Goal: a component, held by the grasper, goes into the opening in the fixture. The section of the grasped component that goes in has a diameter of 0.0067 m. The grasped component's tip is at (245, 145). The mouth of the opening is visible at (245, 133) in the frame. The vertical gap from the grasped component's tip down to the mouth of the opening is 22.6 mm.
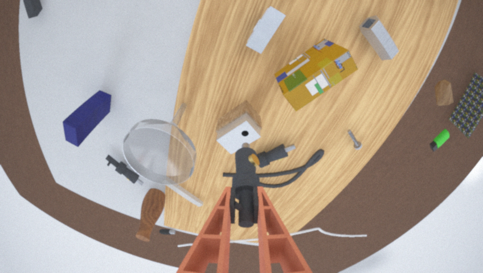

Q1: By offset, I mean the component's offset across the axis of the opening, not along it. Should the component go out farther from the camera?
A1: Yes
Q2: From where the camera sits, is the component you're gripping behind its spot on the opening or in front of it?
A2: In front
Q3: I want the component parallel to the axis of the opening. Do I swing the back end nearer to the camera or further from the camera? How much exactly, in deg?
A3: 0 deg
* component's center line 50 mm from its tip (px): (245, 194)
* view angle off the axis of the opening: 36 deg
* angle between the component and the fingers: 12 deg
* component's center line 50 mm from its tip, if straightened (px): (246, 194)
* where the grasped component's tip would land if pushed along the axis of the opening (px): (245, 129)
